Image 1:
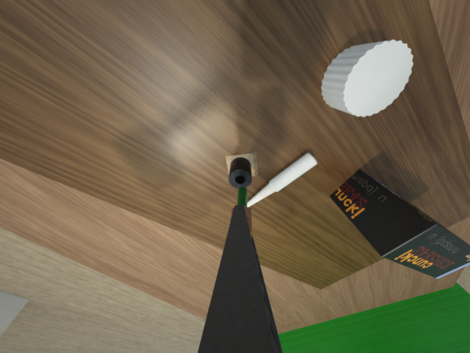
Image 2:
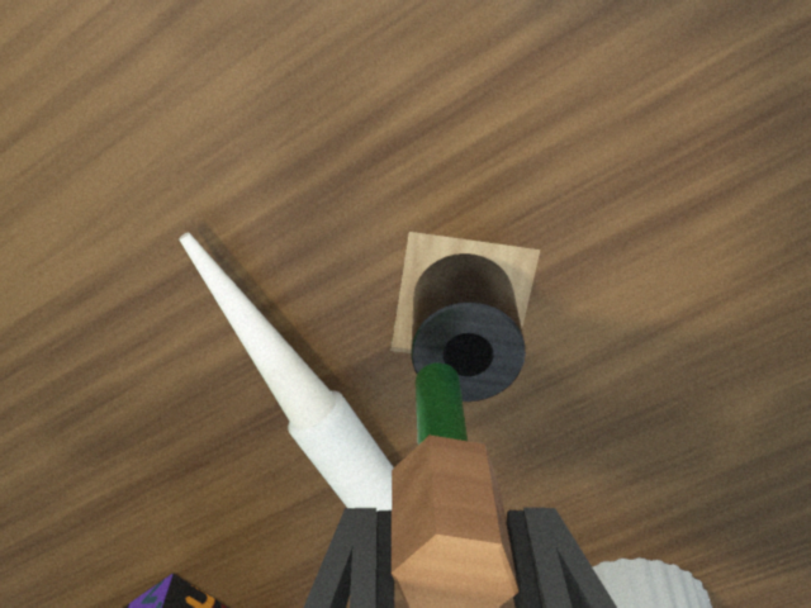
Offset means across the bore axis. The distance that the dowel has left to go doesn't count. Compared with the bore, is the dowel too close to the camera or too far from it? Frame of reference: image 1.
Too far

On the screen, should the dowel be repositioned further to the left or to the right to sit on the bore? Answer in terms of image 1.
It should be repositioned further to the left.

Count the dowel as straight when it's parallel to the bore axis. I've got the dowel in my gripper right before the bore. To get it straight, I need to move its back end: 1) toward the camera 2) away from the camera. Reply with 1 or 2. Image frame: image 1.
2

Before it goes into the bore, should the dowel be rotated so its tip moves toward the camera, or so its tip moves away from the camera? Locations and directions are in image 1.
It should be rotated so its tip moves toward the camera.

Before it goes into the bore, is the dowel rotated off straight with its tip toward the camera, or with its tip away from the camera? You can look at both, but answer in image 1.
It's rotated with its tip away from the camera.
